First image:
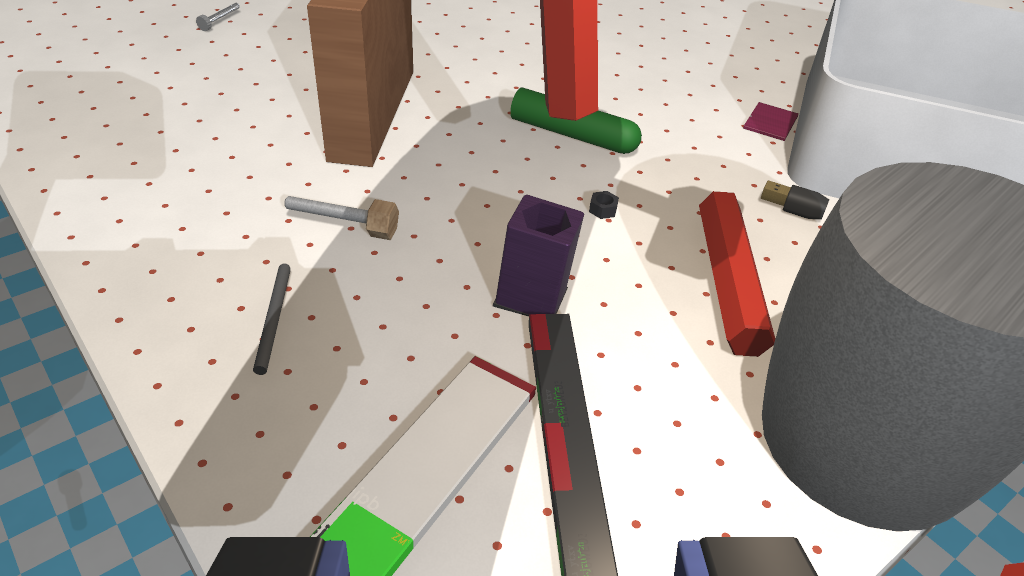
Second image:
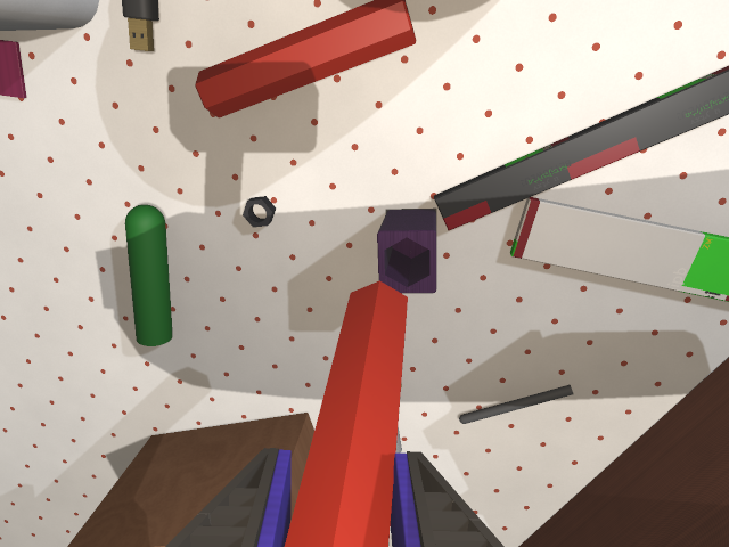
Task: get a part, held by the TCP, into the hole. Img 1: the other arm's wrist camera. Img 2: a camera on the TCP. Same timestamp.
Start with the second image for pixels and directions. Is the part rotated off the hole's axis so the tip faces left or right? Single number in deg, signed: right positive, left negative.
-3
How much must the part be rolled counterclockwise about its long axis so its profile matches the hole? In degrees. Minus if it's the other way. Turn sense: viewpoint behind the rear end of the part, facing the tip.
+5
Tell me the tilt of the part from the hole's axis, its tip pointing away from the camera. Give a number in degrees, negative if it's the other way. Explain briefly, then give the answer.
If it were straight, the part would be seen about 23° from end-on
It's seen about 35° from end-on
Its rear end leans 35 - 23 = 12° away from the camera, so its tip points toward the camera
Answer: -12
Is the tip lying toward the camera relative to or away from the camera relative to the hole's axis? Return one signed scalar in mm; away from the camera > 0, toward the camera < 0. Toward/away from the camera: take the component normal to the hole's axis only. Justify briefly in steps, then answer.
The second image: tip at [378, 307], hole at [407, 262]
The first image: tip at [571, 108], hole at [546, 218]
Let g be the gap along the axis, d the offset away from the second image's camera, and s the offset to the right in the second image
s ≈ -6.2 mm
In the second image it looks 14.9 mm out along the axis: 0.3 g + 0.95 d + 0.05 s = 14.9
In the first image it looks 40.0 mm out along the axis: 0.78 g + 0.24 d - 0.57 s = 40.0
Solving: g = 46.3 mm, d = 1.4 mm
Answer: +1.4
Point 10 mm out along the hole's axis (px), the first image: [550, 198]
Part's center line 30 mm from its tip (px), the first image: [568, 27]
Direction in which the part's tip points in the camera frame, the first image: [0.08, 0.76, 0.64]
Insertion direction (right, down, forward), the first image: [-0.13, 0.71, 0.69]
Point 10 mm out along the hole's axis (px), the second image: [405, 270]
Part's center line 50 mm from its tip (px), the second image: [358, 433]
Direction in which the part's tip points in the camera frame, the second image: [0.12, -0.51, 0.85]
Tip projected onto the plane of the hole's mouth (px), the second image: [390, 263]
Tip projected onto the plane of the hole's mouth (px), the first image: [551, 209]
